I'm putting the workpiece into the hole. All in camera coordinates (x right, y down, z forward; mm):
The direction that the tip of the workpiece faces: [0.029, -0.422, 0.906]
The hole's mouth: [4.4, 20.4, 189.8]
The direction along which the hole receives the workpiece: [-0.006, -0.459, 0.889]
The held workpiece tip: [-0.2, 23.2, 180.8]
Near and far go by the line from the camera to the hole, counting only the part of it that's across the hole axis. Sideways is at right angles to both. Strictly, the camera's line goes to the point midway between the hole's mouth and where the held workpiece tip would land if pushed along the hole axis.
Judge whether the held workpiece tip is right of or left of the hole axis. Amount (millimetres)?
Left, 4.6 mm
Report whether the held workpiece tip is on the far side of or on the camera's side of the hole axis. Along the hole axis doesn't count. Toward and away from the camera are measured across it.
Camera's side
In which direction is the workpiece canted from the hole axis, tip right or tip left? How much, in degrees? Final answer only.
Right, 2.0°
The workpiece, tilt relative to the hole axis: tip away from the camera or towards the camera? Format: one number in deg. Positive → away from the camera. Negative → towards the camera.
2.4
